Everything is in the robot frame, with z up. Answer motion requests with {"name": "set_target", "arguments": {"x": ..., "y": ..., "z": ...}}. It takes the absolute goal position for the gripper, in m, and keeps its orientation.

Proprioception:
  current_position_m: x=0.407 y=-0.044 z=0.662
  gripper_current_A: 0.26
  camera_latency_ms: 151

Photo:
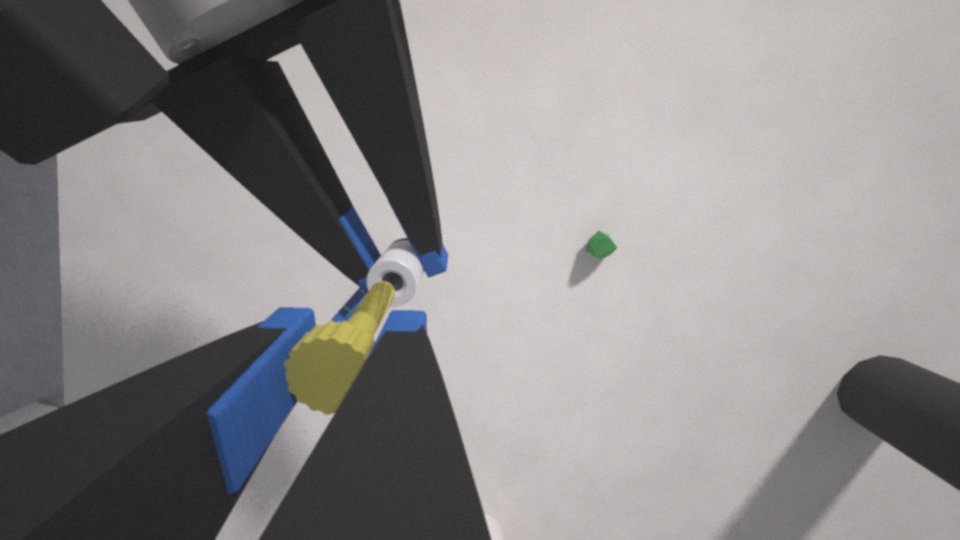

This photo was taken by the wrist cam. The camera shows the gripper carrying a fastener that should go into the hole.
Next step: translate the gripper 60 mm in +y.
{"name": "set_target", "arguments": {"x": 0.407, "y": 0.016, "z": 0.662}}
